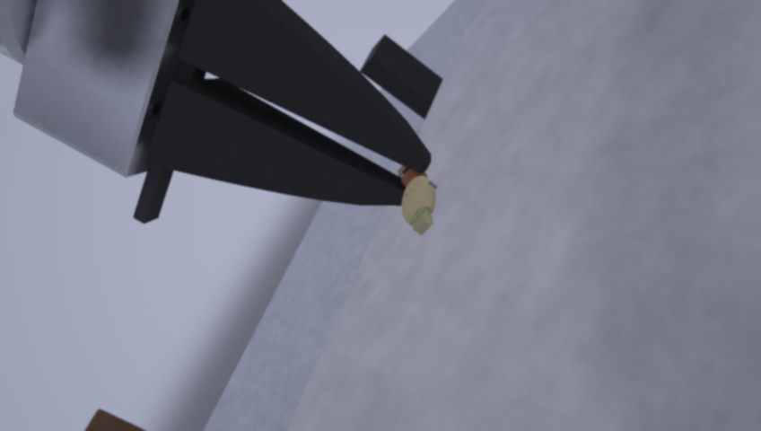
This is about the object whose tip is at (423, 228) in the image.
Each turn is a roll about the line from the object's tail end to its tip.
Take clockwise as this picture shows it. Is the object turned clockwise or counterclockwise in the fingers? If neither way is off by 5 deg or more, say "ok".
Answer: Clockwise
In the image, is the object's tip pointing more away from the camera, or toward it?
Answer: Toward
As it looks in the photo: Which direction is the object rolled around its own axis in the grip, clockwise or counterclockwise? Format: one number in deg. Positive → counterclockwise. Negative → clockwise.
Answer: -16
